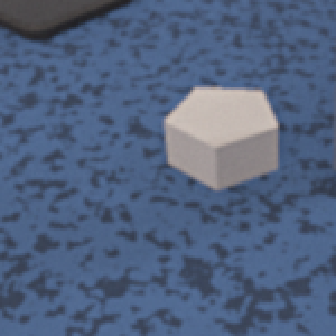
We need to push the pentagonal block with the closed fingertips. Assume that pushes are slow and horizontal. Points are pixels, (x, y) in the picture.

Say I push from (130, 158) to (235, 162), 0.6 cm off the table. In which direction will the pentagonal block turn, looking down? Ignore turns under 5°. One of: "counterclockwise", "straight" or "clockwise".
counterclockwise
